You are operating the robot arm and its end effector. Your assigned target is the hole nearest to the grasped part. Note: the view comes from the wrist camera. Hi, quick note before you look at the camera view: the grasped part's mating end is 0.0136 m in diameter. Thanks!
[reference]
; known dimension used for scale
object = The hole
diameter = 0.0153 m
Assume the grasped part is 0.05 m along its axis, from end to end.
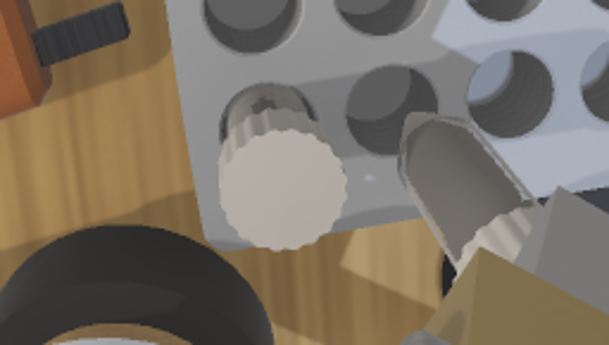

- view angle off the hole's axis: 19°
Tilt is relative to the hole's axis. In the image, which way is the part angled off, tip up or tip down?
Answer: Tip up
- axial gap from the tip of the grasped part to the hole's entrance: 0.0068 m
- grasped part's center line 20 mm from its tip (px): (460, 184)
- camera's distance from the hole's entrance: 14.9 cm
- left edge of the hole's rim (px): (346, 117)
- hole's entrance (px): (393, 112)
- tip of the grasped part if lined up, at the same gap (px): (401, 123)
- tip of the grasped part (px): (414, 121)
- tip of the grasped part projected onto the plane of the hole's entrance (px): (406, 109)
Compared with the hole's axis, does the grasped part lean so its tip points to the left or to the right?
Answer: left
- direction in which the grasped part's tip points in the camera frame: [-0.41, -0.55, 0.73]
